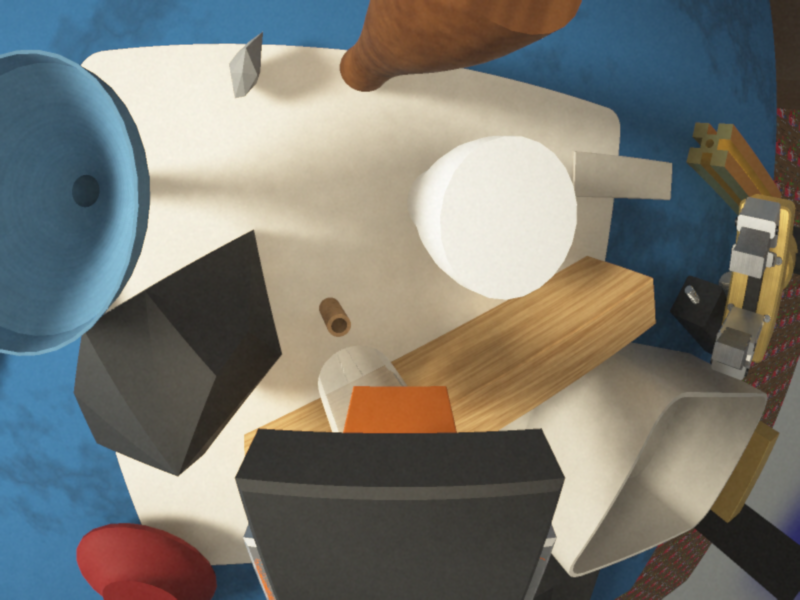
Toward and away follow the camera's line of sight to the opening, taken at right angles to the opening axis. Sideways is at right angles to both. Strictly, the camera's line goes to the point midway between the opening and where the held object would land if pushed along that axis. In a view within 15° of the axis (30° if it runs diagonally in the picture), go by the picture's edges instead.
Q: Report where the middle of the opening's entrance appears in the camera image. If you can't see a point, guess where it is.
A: [339, 325]
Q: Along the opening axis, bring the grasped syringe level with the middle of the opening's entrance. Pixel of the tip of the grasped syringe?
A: [335, 338]
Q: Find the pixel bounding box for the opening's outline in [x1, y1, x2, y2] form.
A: [331, 317, 347, 333]
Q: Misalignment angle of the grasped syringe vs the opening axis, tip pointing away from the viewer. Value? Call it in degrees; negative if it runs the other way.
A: 0
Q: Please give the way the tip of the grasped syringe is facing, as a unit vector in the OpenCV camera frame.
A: [-0.32, -0.30, 0.90]
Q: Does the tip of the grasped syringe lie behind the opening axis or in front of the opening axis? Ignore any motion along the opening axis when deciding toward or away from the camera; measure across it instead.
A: behind
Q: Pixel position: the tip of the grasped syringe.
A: [343, 354]
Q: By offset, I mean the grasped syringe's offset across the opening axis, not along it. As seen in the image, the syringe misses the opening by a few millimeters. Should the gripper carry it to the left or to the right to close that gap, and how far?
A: To the right, 3.4 mm
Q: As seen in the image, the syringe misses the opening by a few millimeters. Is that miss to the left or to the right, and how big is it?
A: To the left, 3.4 mm
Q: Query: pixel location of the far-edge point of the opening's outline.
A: [342, 332]
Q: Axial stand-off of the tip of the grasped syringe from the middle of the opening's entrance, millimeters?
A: 14.5 mm
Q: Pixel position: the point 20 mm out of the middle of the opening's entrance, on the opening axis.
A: [351, 347]
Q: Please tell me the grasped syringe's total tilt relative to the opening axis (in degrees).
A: 0
